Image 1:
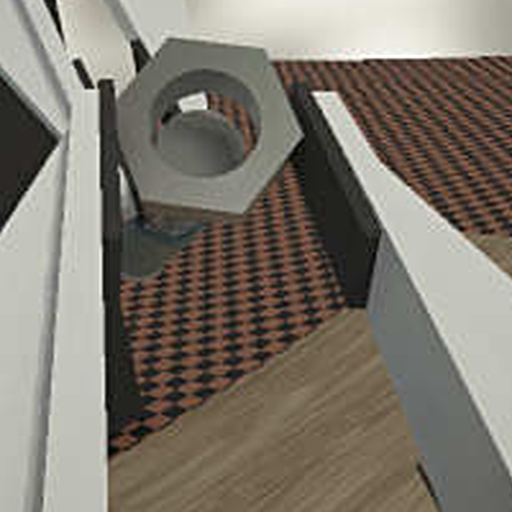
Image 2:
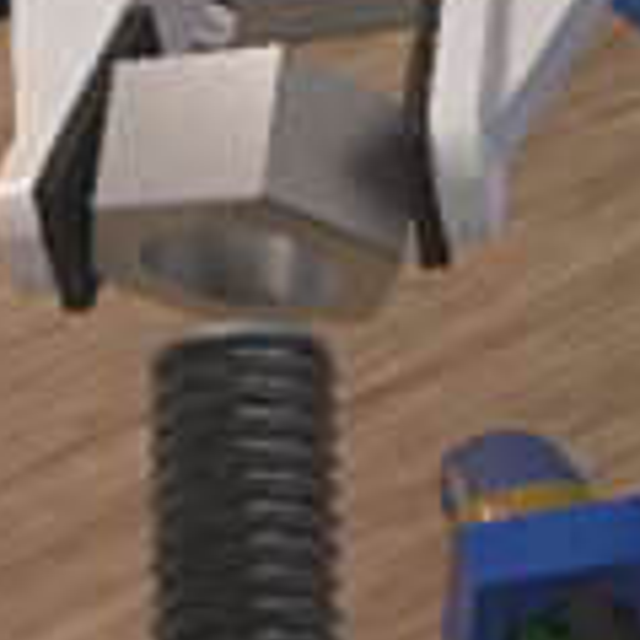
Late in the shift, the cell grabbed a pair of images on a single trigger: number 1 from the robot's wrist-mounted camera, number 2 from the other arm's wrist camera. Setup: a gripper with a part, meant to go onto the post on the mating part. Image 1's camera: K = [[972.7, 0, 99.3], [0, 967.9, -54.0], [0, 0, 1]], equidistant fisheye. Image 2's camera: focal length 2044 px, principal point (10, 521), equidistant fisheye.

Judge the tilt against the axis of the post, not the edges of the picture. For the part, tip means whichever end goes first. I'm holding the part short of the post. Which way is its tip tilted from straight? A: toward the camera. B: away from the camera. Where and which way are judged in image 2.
B
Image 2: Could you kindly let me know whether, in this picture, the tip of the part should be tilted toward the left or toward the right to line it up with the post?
The tip should be tilted toward the right.
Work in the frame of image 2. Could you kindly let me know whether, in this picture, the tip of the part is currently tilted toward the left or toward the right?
The tip is tilted toward the left.
